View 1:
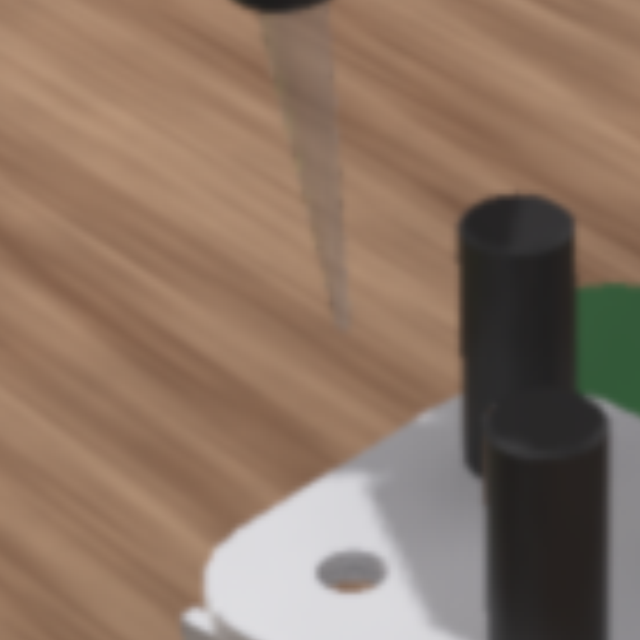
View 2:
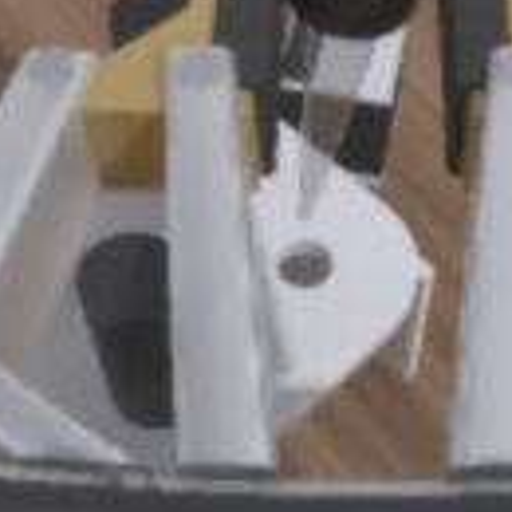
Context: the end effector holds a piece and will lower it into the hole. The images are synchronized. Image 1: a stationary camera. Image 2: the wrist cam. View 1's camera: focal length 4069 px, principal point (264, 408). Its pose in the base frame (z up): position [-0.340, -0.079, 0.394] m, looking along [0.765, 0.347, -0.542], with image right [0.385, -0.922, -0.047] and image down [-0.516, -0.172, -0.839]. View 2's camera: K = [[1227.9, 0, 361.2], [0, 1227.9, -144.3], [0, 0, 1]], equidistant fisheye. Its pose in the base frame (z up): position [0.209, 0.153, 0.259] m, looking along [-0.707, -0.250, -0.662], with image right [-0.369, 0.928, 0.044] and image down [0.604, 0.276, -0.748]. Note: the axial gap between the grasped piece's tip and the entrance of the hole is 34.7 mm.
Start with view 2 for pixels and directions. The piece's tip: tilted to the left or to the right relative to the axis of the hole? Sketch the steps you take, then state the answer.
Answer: Tip at (304, 217)
50 mm back along its center line: (345, 16)
If it were straight, that would be at (307, 14)
The difference has a component of 37.8 px to the right
At about 7.77 px/mm, that's 37.8 / 7.77 = 4.9 mm
Its upper end leans asin(4.9 / 50) = 6° that way, so its tip points to the left
So: Left
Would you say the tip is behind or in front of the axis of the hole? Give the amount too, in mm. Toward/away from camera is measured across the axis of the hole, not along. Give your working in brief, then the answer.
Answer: View 2: tip at (304, 217), hole at (304, 263)
View 1: tip at (343, 327), hole at (351, 571)
Let g be the gap along the axis, d the offset away from view 2's camera, and s the offset to the right in view 2
s ≈ -0.2 mm
In view 2 it looks 7.4 mm out along the axis: 0.49 g + 0.87 d = 7.4
In view 1 it looks 34.8 mm out along the axis: 0.82 g - 0.58 d = 34.8
Solving: g = 34.7 mm, d = -11.0 mm
So: In front, 11.0 mm
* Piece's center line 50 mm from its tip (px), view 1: (294, 16)
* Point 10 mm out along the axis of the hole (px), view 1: (349, 514)
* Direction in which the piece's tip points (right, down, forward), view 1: [0.14, 0.83, 0.54]
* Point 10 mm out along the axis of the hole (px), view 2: (305, 236)
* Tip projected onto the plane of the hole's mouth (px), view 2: (302, 315)
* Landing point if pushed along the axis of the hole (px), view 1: (352, 527)
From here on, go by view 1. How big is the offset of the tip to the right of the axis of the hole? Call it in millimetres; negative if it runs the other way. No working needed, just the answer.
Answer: 0.3
